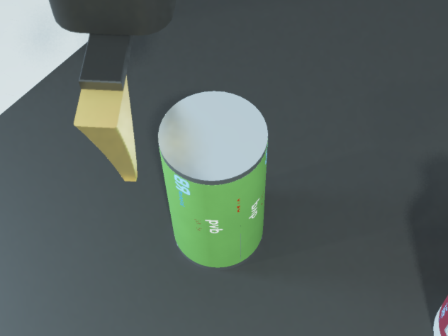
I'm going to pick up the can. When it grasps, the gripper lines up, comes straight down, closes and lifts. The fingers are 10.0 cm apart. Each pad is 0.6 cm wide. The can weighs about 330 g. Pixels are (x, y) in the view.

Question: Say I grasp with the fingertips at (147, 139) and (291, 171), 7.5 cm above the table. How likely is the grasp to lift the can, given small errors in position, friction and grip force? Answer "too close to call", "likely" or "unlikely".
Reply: too close to call
